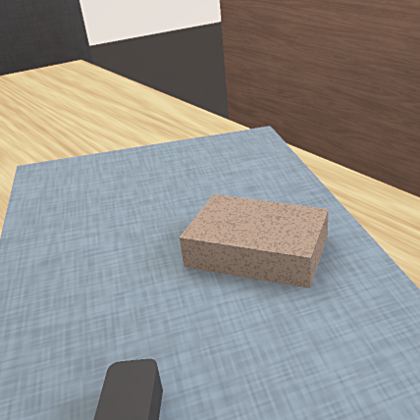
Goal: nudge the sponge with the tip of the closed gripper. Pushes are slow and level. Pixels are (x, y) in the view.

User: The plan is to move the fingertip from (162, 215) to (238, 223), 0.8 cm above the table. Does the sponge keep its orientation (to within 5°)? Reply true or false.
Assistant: false
